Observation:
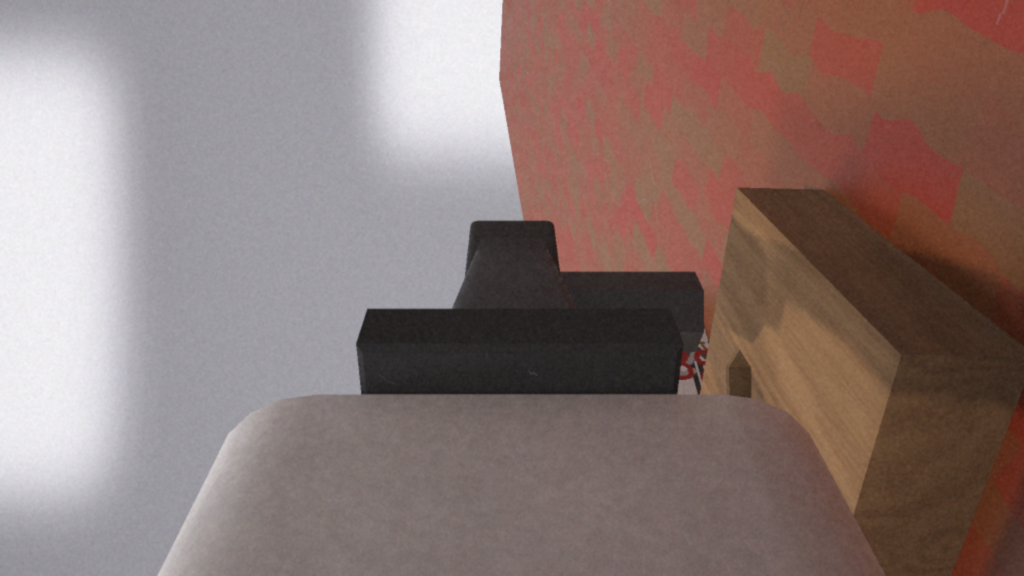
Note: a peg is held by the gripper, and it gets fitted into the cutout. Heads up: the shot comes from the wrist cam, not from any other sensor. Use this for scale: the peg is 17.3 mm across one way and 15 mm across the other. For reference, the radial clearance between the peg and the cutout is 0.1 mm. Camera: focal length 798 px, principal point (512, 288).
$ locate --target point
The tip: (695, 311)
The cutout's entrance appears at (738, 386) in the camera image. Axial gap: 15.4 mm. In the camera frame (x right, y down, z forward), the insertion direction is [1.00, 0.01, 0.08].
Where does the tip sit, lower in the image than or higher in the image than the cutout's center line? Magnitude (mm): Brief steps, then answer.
Tip at (695, 311), cutout at (738, 386)
Gap along the axis ≈ 15.4 mm
Pushed straight in, it lands at (765, 312)
Its miss has a component of 74.4 px up in the image
Scale that way ≈ 4.45 px/mm
Offset = 74.4 / 4.45 = 16.7 mm
Answer: higher, 16.7 mm
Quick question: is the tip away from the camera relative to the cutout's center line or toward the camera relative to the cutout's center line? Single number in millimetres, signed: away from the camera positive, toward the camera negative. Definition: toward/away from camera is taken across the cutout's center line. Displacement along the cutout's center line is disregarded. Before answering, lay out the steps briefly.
Tip at (695, 311), cutout at (738, 386)
Gap along the axis ≈ 15.4 mm
Pushed straight in, it lands at (765, 312)
Its miss has a component of 28.1 px toward the camera
Scale that way ≈ 1.68 px/mm
Offset = 28.1 / 1.68 = 16.7 mm
Answer: -16.7
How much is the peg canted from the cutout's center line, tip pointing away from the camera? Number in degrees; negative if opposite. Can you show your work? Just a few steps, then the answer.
Tip at (695, 311)
10 mm back along its center line: (648, 311)
If it were straight, that would be at (649, 311)
The difference has a component of 0.9 px away from the camera
At about 1.2 px/mm, that's 0.9 / 1.2 = 0.8 mm
Its back end leans asin(0.8 / 10) = 5° that way, so its tip points toward the camera
Answer: -5
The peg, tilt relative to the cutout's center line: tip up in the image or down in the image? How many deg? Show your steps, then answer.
Tip at (695, 311)
10 mm back along its center line: (648, 311)
If it were straight, that would be at (649, 311)
The difference has a component of 0.3 px down in the image
At about 4.67 px/mm, that's 0.3 / 4.67 = 0.1 mm
Its back end leans asin(0.1 / 10) = 1° that way, so its tip points up in the image
Answer: up, 1°
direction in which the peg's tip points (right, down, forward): [1.00, 0.00, 0.00]
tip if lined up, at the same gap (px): (674, 386)
